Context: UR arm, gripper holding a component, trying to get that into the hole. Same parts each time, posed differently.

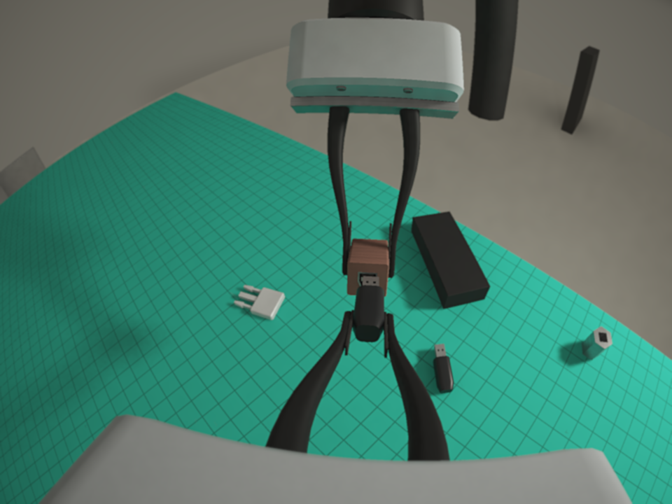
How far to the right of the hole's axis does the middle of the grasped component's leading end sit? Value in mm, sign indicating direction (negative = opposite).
+1.9
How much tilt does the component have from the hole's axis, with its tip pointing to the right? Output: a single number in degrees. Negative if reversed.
0
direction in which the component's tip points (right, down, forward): [0.12, -0.43, 0.89]
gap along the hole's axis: 2.3 mm

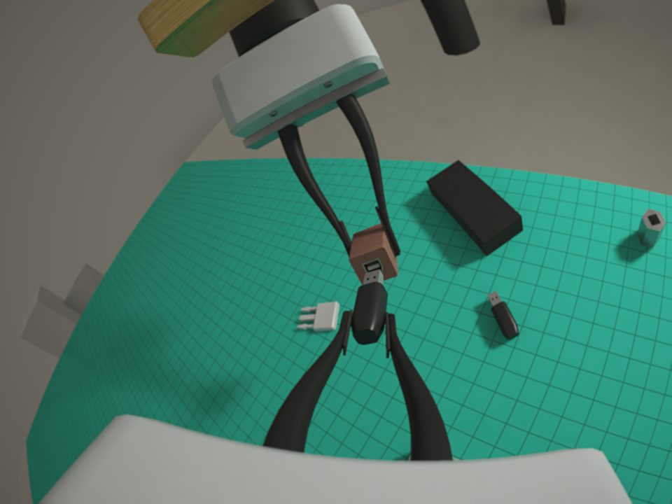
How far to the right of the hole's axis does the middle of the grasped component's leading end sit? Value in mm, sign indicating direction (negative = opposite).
+1.1
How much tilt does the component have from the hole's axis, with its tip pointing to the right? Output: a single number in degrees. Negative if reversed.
+4
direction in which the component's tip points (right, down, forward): [0.18, -0.56, 0.81]
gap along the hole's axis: 11.1 mm

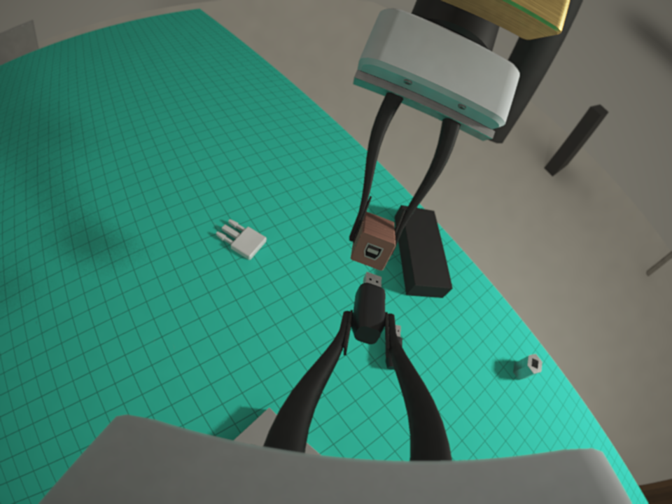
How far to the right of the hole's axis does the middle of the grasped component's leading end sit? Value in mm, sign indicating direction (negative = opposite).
0.0
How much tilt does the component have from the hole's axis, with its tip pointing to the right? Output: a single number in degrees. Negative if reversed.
0
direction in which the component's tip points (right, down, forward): [0.12, -0.49, 0.86]
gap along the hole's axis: 28.1 mm

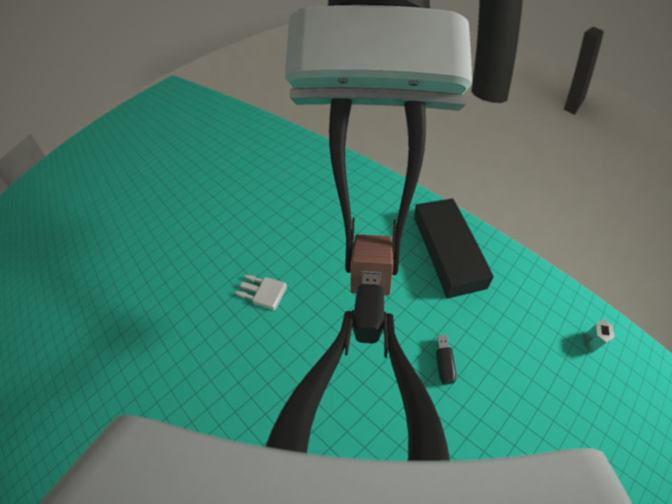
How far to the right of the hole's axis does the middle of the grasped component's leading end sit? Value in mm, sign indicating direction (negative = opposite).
0.0
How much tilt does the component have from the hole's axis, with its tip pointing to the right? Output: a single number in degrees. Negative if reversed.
0
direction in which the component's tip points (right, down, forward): [0.12, -0.49, 0.86]
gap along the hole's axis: 0.3 mm

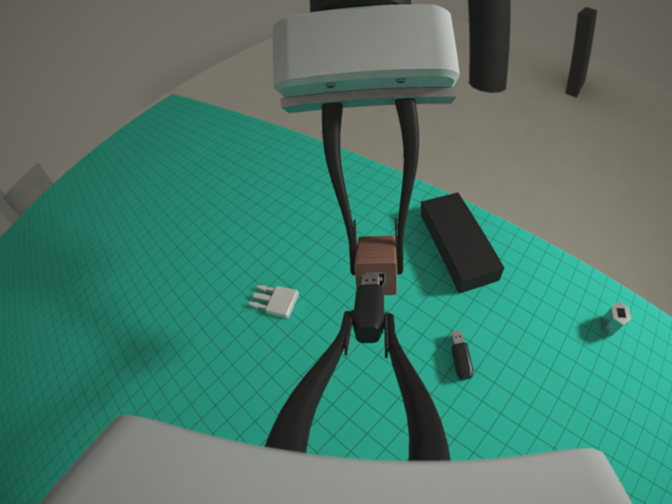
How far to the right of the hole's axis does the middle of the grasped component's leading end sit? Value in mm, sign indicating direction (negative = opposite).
-2.5
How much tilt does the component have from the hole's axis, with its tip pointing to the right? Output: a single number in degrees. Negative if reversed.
0
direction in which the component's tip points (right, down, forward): [0.12, -0.49, 0.86]
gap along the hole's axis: 0.2 mm

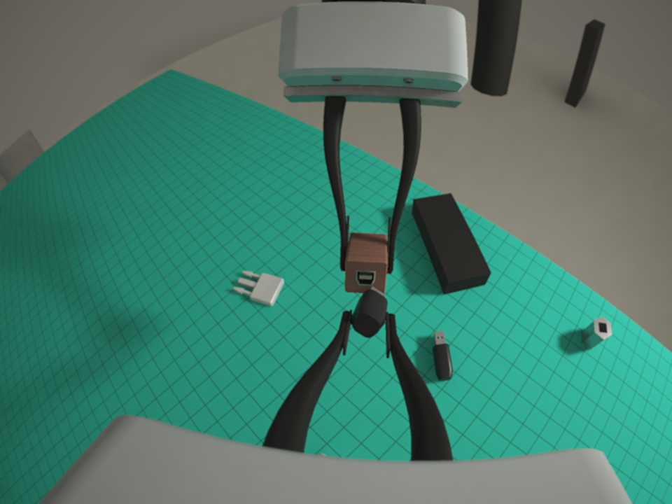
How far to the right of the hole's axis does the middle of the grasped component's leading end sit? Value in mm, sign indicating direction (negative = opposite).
+5.3
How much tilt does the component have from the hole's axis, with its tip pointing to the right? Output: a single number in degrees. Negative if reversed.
+5
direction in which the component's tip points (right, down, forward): [0.19, -0.17, 0.97]
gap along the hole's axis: 2.0 mm

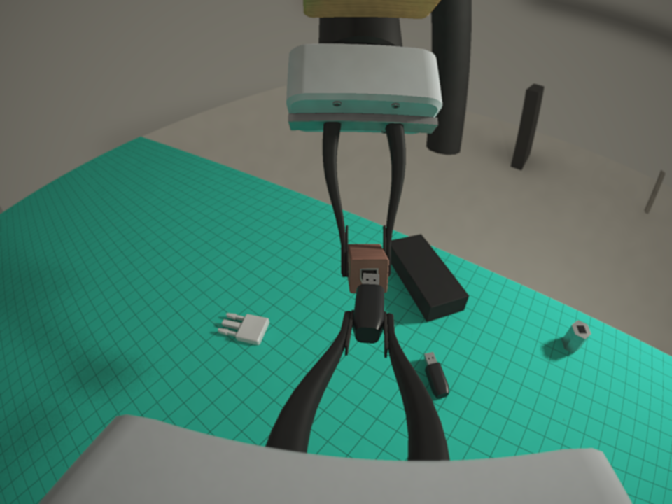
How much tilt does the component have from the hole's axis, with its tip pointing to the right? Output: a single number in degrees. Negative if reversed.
+12
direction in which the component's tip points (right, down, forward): [0.12, -0.49, 0.86]
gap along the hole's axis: 12.1 mm

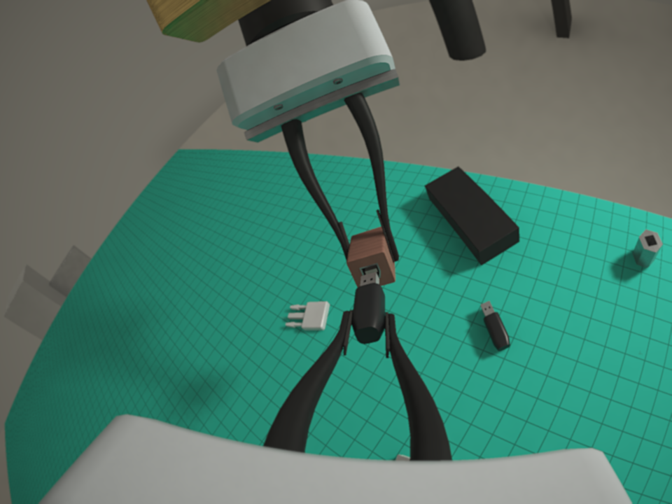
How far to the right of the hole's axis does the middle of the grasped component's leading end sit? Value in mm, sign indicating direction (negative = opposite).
0.0
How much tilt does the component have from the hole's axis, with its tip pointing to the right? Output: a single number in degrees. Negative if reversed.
0
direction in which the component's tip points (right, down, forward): [0.12, -0.50, 0.86]
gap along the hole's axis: 6.2 mm
